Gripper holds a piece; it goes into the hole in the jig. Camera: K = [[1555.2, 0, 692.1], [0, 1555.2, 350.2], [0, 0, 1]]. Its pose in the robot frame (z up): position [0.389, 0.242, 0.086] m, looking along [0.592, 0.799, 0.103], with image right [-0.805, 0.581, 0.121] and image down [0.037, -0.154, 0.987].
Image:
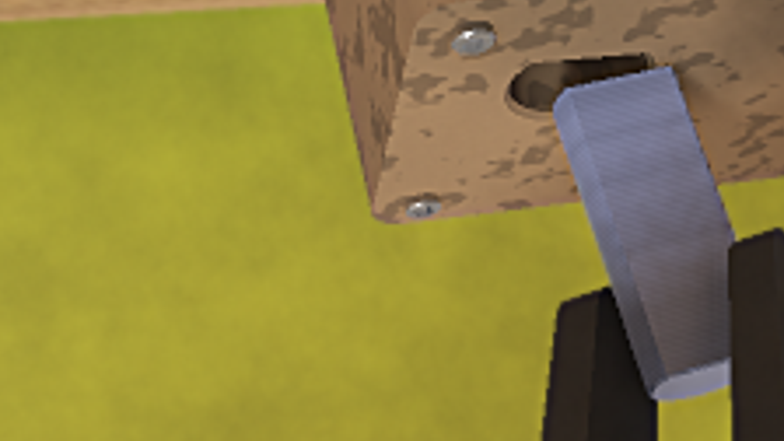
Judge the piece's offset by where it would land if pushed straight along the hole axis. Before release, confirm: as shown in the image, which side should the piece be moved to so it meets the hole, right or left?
Left
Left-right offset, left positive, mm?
-3.0 mm
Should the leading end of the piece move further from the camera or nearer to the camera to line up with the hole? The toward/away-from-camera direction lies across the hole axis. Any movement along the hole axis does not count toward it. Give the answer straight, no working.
nearer
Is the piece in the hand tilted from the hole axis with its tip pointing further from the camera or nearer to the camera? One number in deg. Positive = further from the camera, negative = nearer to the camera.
-2
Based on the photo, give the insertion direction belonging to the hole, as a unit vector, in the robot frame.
[0.34, 0.22, -0.92]
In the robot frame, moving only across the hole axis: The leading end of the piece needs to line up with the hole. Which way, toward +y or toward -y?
-y
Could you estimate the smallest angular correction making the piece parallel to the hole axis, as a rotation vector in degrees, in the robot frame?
[3, 2, 2]
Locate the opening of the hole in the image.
(580, 83)
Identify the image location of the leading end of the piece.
(613, 92)
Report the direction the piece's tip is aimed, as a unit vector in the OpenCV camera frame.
[-0.32, -0.91, 0.25]
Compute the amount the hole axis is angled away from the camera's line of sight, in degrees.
63°
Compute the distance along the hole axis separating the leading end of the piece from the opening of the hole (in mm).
0.6 mm
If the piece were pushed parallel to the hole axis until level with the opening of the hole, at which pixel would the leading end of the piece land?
(612, 86)
